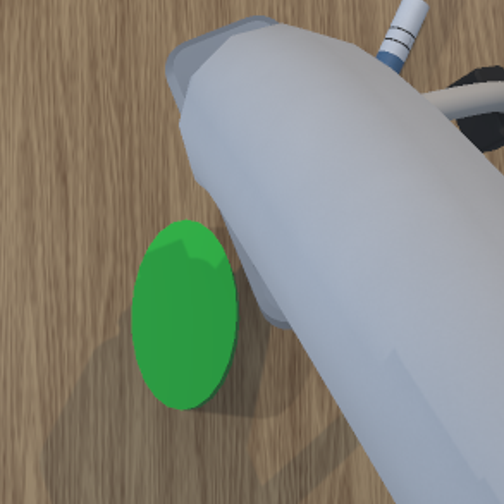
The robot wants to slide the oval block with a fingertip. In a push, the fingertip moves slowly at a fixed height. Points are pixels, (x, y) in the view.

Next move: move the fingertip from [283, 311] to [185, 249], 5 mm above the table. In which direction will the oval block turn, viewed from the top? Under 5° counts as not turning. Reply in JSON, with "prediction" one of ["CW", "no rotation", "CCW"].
{"prediction": "CCW"}
